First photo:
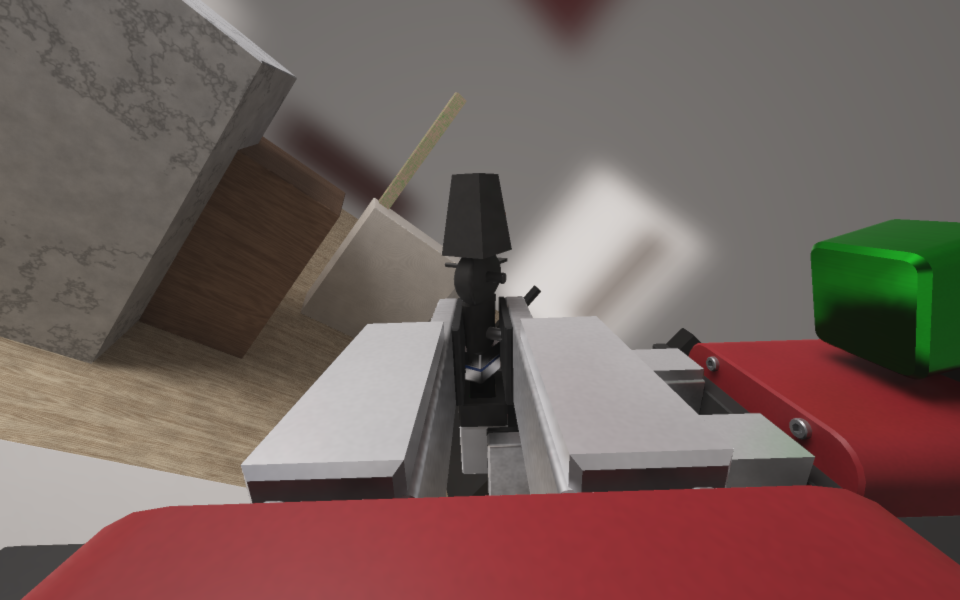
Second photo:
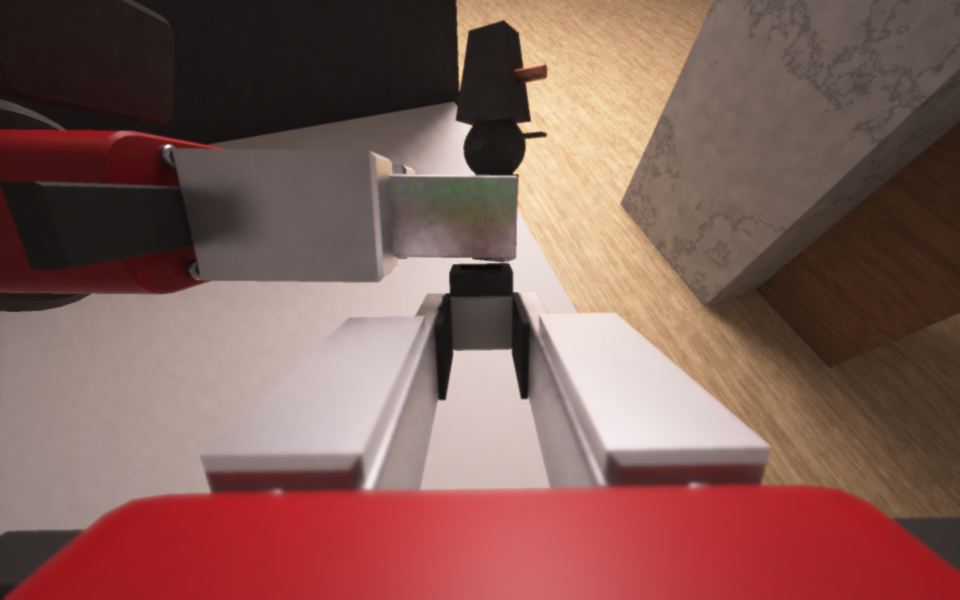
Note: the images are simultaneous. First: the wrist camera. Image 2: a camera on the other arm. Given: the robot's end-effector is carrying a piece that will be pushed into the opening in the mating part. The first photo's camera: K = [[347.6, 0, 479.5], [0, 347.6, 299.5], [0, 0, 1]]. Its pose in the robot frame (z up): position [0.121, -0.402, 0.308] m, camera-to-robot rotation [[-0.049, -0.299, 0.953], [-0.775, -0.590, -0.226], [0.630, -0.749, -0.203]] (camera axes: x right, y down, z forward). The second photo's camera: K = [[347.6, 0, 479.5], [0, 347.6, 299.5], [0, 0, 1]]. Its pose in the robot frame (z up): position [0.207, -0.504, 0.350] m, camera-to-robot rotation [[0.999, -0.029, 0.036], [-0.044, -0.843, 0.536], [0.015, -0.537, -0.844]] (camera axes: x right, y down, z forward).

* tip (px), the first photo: (481, 372)
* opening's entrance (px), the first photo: (482, 386)
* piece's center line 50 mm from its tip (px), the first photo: (476, 200)
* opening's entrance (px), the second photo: (481, 267)
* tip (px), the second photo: (493, 259)
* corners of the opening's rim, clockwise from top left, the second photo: (460, 265), (501, 264), (502, 269), (459, 270)
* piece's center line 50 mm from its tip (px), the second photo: (493, 62)
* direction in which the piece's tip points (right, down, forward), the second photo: [0.01, 0.96, 0.29]
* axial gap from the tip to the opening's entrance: 2.3 mm
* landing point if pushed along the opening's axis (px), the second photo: (493, 266)
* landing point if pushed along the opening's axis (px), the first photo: (481, 379)
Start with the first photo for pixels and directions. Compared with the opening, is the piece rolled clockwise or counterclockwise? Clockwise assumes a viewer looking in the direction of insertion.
clockwise
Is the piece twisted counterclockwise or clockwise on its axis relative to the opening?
clockwise
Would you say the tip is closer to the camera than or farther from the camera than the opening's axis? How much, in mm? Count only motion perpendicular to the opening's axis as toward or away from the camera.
farther, 3.8 mm
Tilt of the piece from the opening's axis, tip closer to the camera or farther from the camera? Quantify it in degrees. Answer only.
0°
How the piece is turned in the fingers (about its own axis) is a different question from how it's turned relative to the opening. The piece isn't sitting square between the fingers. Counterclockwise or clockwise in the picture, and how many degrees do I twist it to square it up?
Counterclockwise, 32°
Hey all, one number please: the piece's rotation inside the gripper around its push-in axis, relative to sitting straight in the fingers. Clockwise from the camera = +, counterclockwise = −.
32°
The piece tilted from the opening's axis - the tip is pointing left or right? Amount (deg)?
0°
